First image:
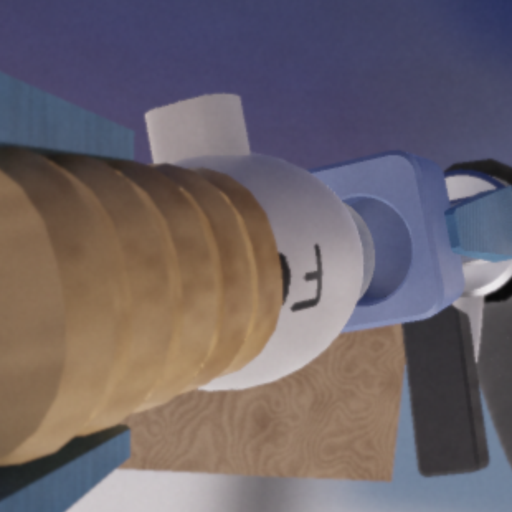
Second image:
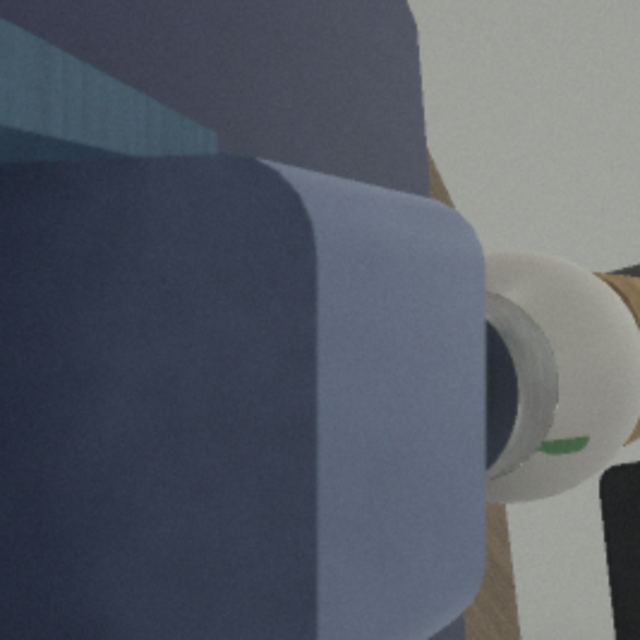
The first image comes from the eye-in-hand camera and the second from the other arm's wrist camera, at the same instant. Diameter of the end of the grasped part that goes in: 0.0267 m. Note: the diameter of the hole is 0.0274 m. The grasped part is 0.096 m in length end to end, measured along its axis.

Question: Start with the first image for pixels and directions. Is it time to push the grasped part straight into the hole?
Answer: Yes. It's lined up and straight, so slide it straight in.
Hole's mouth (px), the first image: [359, 250]
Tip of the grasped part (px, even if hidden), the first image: [318, 256]
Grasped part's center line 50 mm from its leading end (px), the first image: [194, 274]
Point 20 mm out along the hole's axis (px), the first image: [332, 254]
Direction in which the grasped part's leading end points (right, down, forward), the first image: [0.27, -0.01, 0.96]
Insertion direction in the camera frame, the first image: [0.27, -0.01, 0.96]
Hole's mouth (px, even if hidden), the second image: [300, 417]
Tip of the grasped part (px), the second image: [423, 393]
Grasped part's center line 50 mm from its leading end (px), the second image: [548, 369]
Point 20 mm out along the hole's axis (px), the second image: [393, 399]
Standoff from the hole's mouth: 0.0284 m
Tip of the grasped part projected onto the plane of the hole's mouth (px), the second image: [300, 416]
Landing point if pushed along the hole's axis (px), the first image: [359, 250]

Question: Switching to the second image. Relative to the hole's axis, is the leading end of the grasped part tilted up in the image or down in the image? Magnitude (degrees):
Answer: 0°
